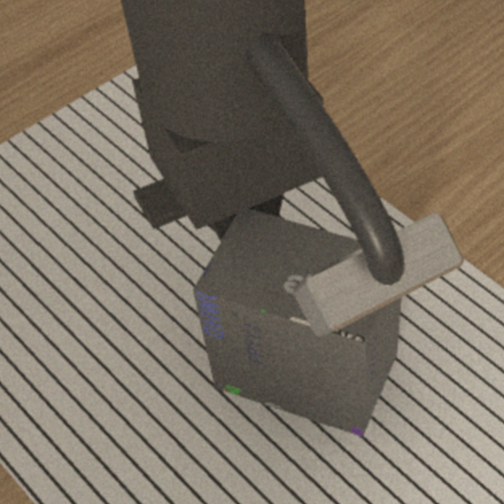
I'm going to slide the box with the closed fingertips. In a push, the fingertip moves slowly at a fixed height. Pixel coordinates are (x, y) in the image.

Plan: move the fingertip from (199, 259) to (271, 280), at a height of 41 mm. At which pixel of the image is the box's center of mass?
(303, 325)

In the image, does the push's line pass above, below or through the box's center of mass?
Above it

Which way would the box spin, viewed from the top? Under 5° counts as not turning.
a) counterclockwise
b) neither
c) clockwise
c
